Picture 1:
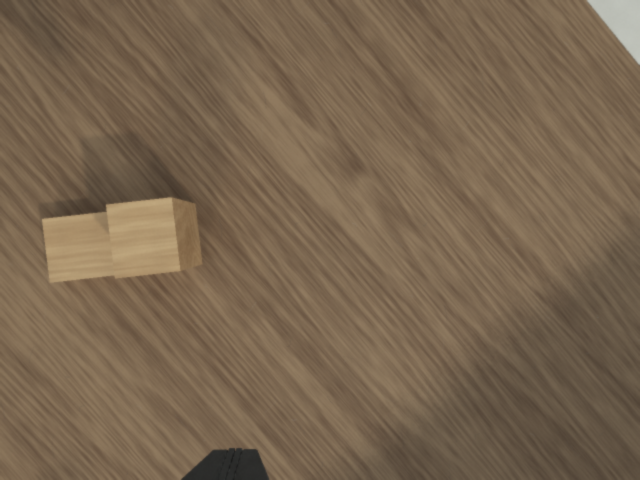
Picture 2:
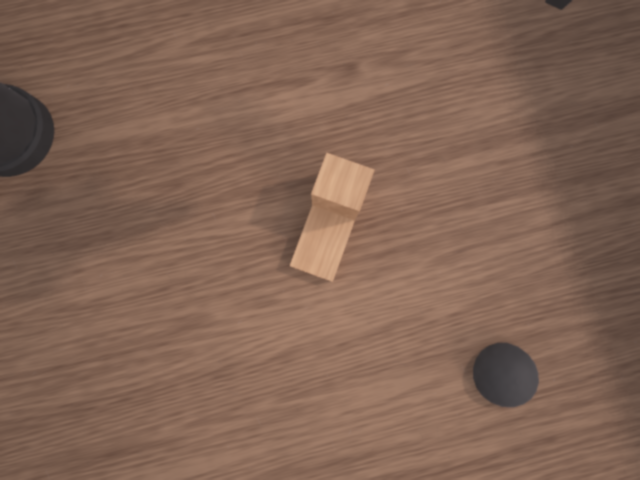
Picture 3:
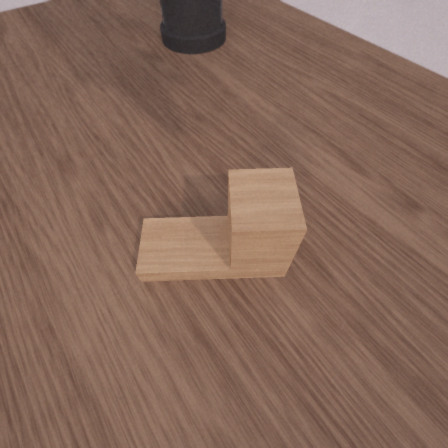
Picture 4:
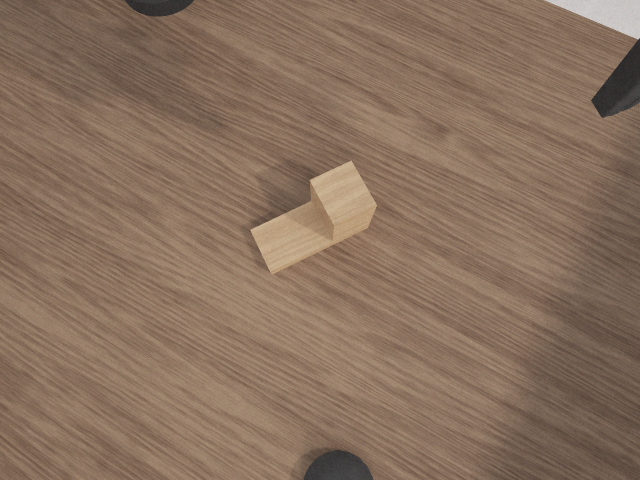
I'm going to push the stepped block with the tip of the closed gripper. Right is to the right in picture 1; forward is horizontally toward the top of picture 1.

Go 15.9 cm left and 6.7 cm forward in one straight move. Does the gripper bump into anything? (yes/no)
no
